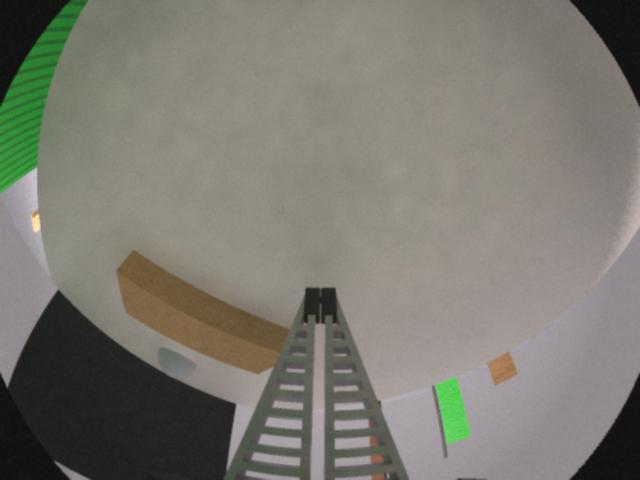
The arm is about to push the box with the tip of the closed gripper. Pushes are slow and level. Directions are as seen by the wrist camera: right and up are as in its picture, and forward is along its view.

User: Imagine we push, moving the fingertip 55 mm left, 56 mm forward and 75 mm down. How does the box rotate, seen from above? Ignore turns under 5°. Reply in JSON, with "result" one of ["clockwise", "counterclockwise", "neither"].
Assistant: {"result": "clockwise"}
